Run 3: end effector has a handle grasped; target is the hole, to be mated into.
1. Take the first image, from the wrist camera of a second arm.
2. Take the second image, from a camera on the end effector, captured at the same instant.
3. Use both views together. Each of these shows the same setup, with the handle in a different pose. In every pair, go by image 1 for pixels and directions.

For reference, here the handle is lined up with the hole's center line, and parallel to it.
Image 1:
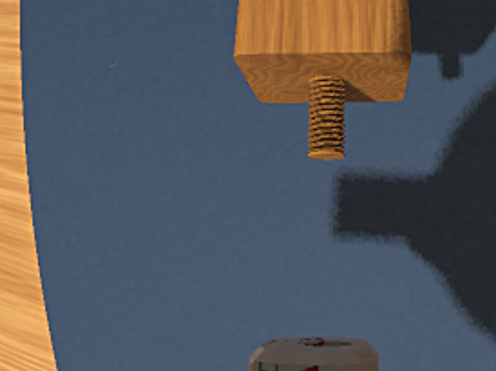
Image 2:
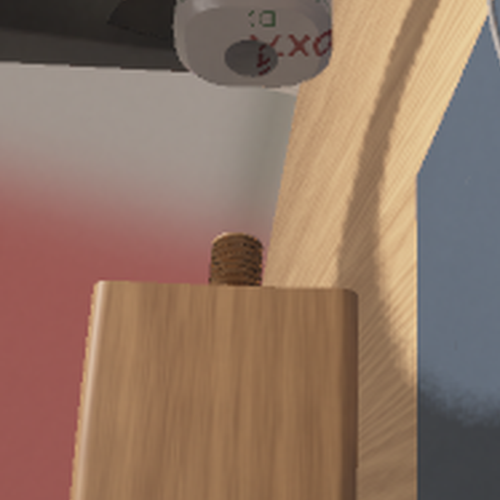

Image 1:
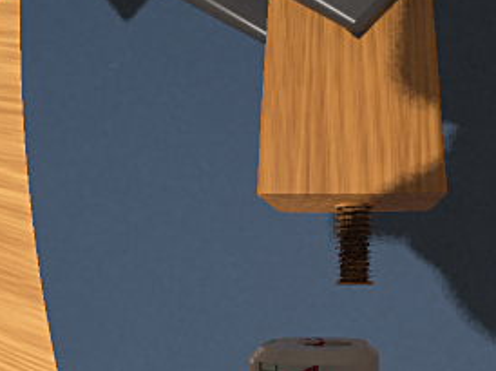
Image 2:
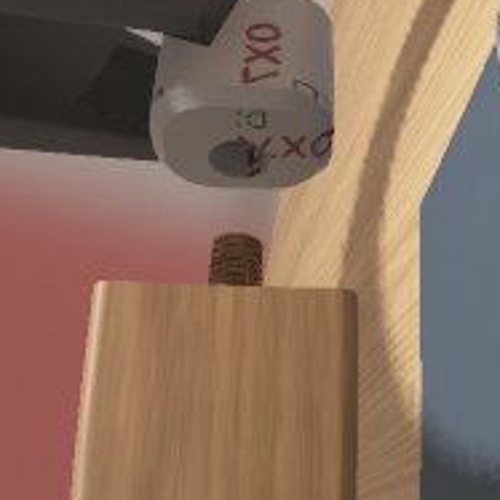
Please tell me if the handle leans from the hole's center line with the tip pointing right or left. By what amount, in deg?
0°
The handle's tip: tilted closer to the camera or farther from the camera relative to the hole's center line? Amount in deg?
0°
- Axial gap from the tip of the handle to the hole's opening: 9 mm

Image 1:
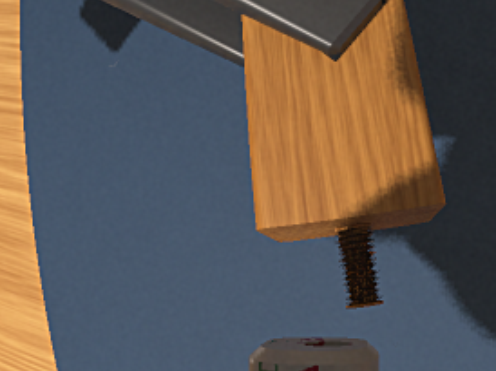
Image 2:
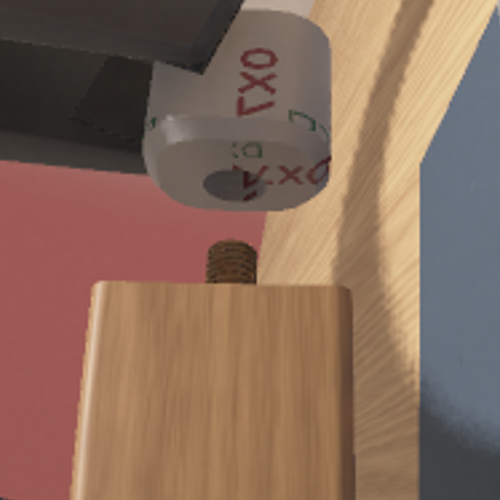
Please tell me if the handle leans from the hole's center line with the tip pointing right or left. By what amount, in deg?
7° right
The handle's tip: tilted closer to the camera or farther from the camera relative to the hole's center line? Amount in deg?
1° closer
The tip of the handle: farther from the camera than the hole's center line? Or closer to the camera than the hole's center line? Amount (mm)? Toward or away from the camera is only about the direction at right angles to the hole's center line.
0 mm
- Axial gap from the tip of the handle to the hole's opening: 6 mm

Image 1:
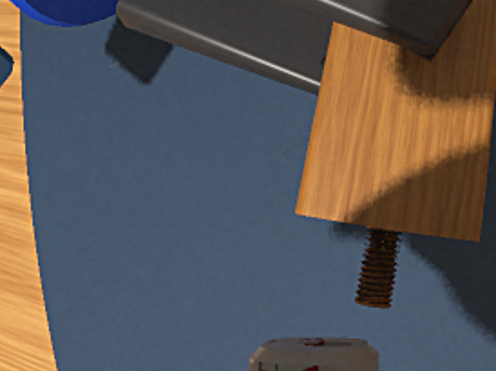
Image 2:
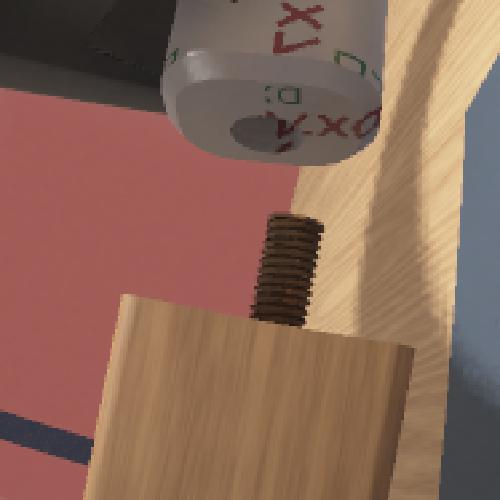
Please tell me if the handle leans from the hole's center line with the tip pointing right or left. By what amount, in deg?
10° left
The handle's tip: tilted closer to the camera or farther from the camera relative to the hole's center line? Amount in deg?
5° farther
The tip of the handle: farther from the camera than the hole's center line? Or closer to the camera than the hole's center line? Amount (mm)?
3 mm farther
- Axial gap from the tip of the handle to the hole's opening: 6 mm

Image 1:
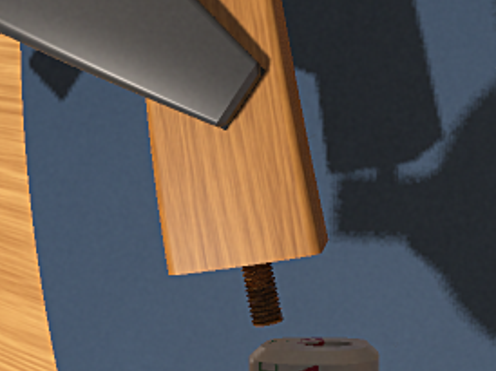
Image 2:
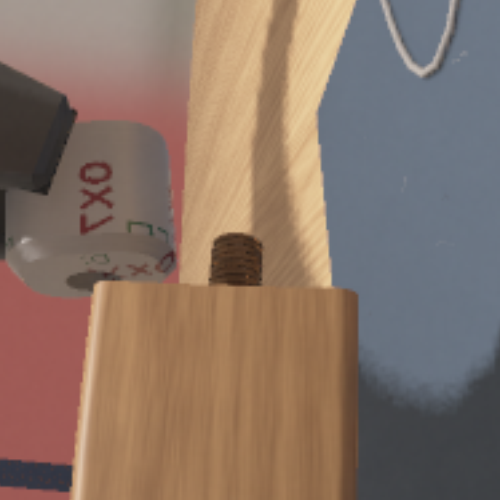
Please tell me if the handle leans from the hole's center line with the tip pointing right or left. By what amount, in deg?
11° right
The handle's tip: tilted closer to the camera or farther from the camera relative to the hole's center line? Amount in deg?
7° farther
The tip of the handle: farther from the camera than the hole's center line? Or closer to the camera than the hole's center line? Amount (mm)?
20 mm farther
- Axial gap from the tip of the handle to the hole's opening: 2 mm
